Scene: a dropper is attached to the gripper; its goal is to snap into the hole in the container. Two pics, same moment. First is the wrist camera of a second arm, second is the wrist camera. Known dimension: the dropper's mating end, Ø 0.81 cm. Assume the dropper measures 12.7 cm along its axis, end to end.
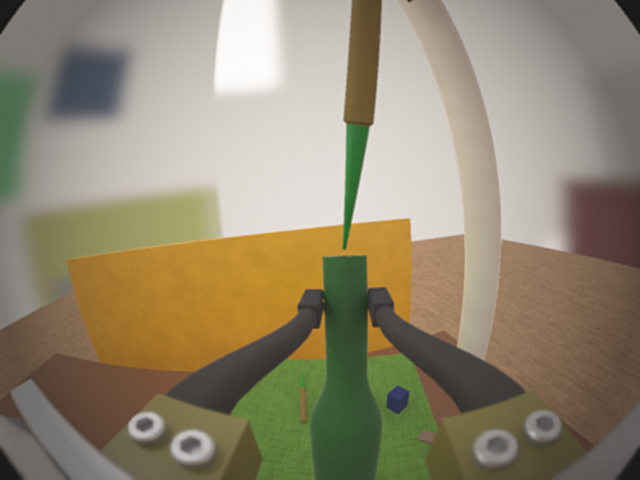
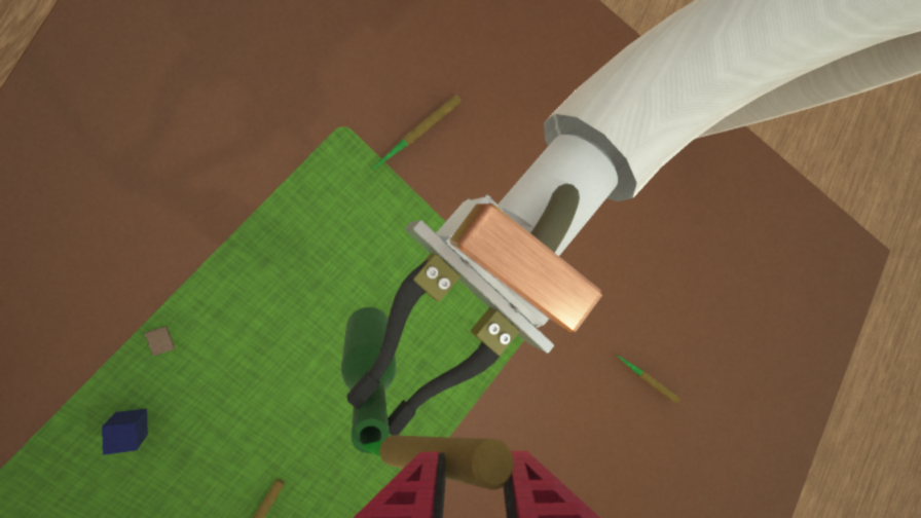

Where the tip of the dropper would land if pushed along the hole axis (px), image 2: (364, 443)
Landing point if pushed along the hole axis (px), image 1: (344, 255)
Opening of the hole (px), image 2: (370, 436)
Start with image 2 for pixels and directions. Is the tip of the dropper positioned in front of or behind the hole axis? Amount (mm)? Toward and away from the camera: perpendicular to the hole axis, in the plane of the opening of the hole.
Behind, 3 mm
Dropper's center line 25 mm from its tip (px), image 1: (351, 187)
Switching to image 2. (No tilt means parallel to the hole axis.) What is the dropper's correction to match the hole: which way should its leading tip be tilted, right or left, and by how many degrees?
Right, 13 degrees
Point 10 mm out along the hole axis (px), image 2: (370, 448)
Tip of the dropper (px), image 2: (364, 446)
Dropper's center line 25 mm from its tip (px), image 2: (377, 448)
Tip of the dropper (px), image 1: (344, 248)
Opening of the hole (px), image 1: (344, 255)
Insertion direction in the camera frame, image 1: [0.04, 1.00, -0.05]
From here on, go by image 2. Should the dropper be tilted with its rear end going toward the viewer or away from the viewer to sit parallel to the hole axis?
Away
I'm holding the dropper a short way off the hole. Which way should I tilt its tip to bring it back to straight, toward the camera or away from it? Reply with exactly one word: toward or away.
toward
